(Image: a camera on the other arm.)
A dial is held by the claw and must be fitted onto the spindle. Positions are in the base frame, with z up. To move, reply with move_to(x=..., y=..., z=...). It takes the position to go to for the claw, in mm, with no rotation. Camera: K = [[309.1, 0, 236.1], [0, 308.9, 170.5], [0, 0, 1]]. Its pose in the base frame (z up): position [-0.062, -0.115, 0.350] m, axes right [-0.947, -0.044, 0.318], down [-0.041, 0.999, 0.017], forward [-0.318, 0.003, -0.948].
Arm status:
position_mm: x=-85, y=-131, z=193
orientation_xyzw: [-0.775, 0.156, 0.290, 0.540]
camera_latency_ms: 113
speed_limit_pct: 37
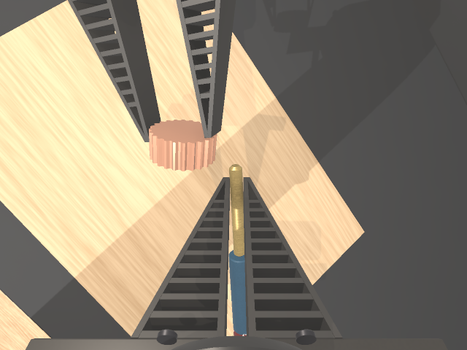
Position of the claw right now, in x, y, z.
x=-85, y=-131, z=193
